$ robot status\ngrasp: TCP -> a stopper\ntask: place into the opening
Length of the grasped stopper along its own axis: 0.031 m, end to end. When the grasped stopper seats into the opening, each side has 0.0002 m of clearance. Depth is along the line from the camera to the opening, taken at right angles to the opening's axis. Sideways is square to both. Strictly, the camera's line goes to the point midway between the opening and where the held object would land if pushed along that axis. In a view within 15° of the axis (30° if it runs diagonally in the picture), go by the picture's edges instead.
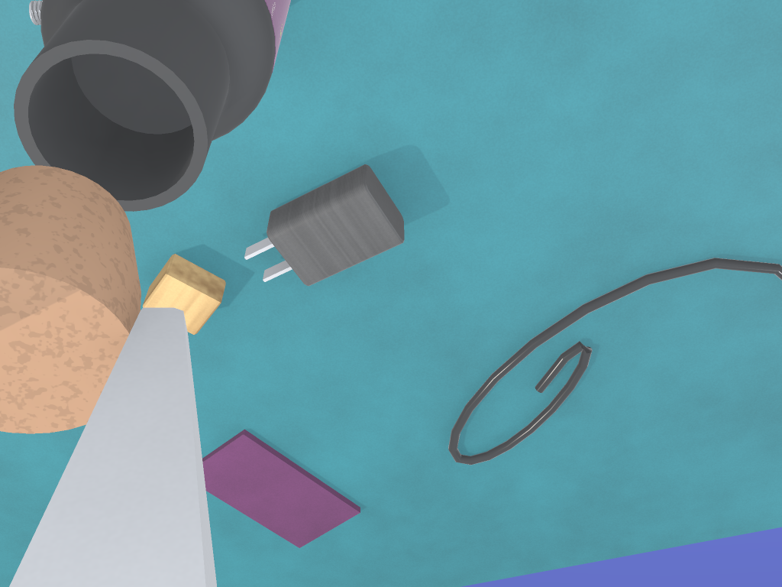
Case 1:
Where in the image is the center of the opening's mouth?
(112, 131)
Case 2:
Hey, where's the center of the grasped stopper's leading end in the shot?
(51, 230)
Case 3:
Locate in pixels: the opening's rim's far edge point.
(80, 188)
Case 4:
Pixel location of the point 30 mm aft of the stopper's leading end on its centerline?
(15, 354)
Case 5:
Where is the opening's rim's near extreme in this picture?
(146, 68)
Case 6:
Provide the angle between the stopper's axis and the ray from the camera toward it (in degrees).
40 degrees
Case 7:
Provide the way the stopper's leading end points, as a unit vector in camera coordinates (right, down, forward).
[-0.11, -0.67, 0.73]
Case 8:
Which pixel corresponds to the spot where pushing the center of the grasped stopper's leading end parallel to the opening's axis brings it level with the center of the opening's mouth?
(105, 131)
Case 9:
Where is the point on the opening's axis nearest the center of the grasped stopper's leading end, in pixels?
(59, 230)
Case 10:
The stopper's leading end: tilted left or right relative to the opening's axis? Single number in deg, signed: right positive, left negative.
-7
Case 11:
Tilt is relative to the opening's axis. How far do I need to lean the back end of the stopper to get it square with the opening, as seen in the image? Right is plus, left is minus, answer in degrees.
-7°
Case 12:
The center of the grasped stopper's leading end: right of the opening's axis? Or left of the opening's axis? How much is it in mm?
Left, 1.2 mm
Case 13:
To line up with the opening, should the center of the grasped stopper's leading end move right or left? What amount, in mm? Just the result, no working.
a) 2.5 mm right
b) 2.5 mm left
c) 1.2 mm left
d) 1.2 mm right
d
